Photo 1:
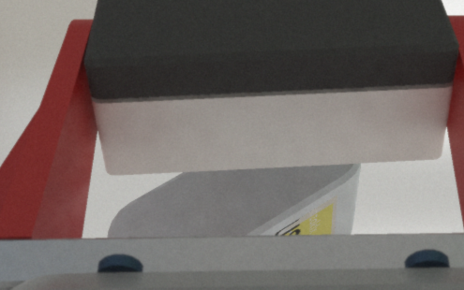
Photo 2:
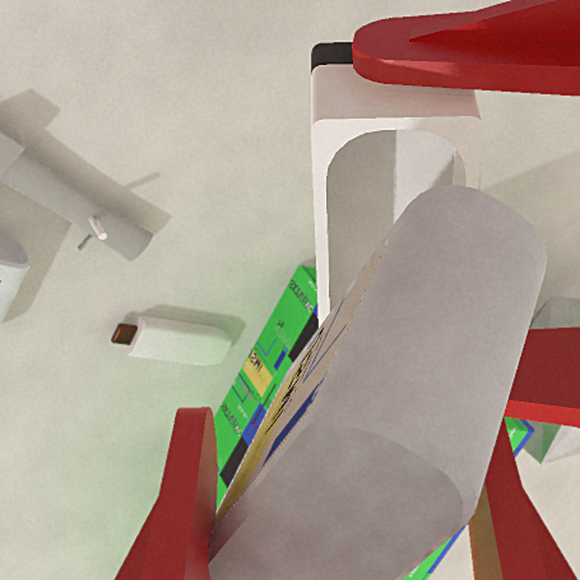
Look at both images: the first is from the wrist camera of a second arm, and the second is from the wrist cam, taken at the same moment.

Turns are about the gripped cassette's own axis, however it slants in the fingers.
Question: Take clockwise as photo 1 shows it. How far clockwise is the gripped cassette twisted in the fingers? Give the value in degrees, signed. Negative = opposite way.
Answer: -28

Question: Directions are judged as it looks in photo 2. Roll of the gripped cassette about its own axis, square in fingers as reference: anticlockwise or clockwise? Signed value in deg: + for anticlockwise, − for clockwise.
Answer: -28

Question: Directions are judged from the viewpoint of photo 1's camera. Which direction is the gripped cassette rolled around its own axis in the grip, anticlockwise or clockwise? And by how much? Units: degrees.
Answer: 28° anticlockwise
